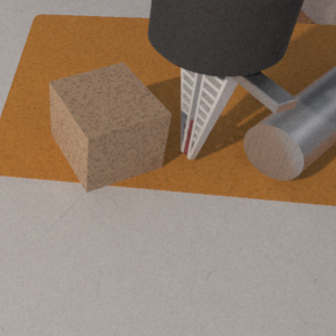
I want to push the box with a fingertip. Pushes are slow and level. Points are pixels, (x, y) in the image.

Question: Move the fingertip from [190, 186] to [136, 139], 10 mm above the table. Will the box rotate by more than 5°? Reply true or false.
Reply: true
